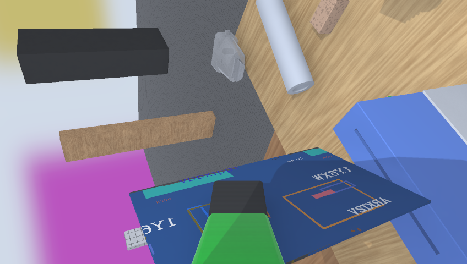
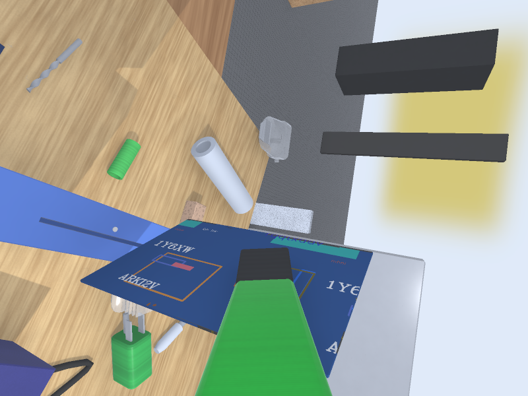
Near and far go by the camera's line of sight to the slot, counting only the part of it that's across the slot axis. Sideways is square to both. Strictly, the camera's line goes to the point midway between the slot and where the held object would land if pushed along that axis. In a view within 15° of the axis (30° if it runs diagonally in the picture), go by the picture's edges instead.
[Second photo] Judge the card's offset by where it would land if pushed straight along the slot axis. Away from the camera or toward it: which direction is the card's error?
Away from the camera.
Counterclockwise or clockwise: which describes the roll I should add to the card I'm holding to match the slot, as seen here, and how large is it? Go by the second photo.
Clockwise, 39°.
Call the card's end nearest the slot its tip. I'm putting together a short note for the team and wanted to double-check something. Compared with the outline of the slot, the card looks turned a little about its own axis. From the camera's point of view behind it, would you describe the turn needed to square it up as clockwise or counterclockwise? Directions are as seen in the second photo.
Clockwise
